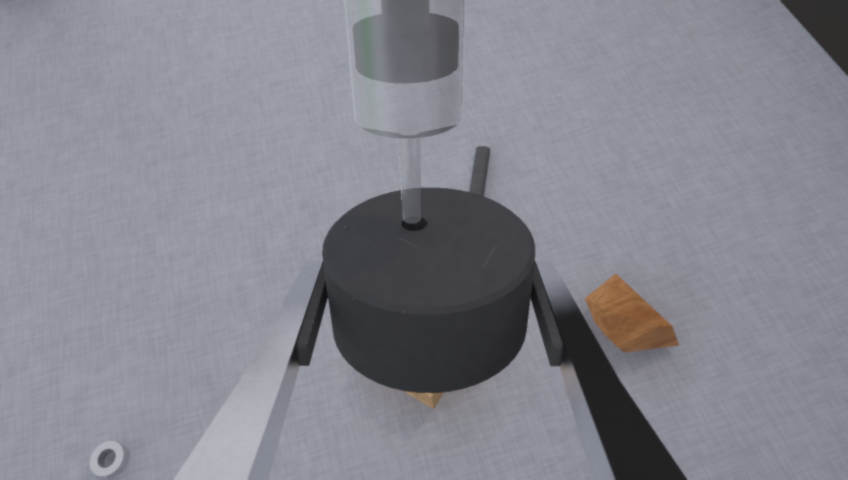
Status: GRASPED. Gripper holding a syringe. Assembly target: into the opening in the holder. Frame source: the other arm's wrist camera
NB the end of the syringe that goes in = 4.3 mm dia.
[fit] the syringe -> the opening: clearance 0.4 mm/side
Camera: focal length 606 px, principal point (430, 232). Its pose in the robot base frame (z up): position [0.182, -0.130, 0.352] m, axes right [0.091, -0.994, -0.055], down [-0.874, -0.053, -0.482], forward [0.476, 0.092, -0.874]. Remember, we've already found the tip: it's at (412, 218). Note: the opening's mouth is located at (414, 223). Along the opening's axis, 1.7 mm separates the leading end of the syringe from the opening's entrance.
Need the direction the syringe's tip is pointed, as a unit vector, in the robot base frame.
[-0.43, 0.00, -0.90]
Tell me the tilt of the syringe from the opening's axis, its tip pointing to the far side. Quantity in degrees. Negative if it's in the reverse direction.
0.8
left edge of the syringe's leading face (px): (403, 218)
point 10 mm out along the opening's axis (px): (413, 178)
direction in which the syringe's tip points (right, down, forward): [0.01, 0.81, 0.58]
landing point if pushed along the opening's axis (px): (412, 225)
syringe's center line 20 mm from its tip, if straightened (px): (409, 121)
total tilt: 0.8°
